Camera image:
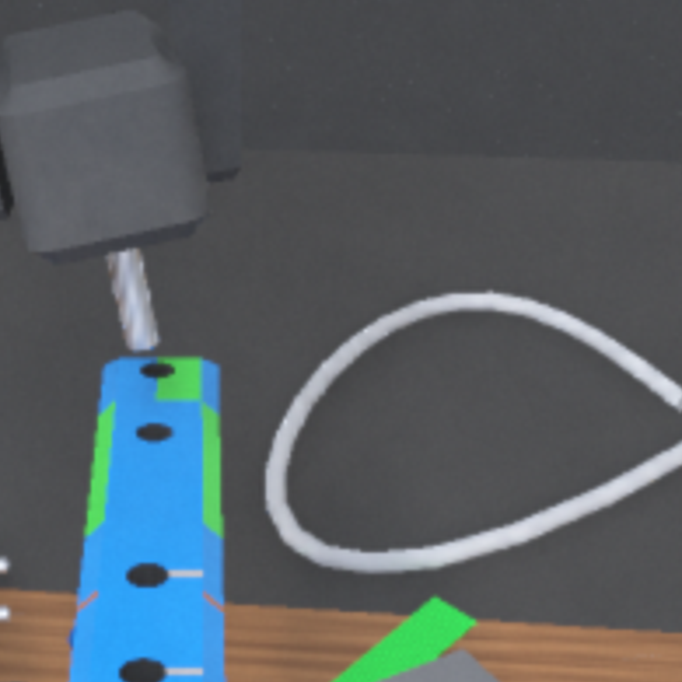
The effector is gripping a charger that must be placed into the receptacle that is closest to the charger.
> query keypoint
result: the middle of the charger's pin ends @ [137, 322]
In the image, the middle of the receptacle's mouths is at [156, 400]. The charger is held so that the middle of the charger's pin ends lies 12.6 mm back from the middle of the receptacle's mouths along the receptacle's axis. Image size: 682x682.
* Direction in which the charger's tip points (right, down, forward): [0.18, 0.90, 0.41]
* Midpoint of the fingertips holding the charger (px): [108, 187]

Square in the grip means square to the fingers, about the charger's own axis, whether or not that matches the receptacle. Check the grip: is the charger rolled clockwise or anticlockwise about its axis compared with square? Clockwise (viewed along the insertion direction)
Anticlockwise
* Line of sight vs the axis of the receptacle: 62°

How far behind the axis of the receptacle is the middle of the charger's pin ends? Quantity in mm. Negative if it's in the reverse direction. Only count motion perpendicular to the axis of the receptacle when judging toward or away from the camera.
0
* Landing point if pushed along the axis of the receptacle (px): [139, 401]
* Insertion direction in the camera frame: [0.00, 0.88, 0.48]

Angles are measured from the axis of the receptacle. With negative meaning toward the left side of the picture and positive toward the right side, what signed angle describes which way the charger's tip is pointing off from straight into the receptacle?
+10°
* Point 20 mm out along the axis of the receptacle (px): [154, 274]
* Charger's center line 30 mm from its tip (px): [93, 117]

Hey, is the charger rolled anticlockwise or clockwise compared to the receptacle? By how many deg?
Anticlockwise, 8°

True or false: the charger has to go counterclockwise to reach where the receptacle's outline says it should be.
False.

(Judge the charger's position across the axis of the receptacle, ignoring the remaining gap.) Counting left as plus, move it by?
-2 mm

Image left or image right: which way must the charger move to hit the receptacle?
Image right
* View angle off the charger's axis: 70°

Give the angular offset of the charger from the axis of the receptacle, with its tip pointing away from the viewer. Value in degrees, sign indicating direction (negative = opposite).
-5

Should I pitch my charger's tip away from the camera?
Yes.
